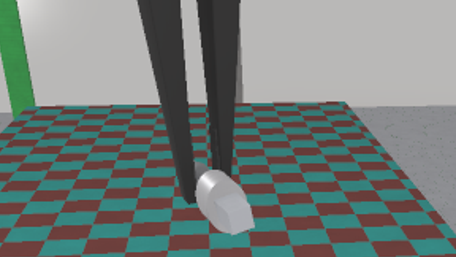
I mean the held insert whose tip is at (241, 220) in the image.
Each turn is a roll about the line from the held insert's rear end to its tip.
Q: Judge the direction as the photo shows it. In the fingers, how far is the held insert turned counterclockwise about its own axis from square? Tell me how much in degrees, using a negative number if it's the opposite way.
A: 9
